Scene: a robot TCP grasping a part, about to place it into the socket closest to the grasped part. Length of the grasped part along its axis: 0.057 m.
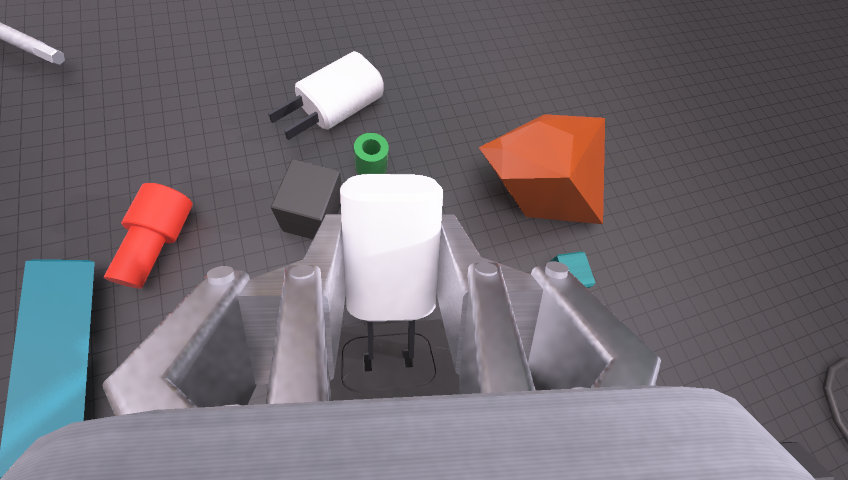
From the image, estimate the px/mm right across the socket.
3.2

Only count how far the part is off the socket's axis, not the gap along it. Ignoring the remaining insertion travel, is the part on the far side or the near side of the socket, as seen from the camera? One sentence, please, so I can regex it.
It is on the far side.

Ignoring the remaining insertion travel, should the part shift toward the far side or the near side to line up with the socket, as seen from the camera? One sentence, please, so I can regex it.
It should shift toward the near side.

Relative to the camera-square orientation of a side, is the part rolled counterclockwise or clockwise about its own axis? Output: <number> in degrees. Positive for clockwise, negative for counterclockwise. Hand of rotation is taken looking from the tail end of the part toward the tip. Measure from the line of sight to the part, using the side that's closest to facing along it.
-2

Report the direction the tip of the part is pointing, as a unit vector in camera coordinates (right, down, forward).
[-0.04, 0.90, 0.44]

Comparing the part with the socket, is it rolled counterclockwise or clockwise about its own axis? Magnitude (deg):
3° clockwise

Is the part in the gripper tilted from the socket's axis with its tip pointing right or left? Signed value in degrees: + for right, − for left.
-1

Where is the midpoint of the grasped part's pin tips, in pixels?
(390, 352)

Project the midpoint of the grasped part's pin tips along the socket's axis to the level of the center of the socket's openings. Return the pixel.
(390, 353)

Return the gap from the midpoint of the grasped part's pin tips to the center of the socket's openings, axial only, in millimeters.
0.4

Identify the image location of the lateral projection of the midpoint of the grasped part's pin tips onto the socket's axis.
(388, 359)

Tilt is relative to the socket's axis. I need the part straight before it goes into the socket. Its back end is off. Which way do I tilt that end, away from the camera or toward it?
Toward the camera.

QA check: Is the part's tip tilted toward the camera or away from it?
The tip is tilted 3° toward the camera.

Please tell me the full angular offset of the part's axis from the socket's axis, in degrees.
3
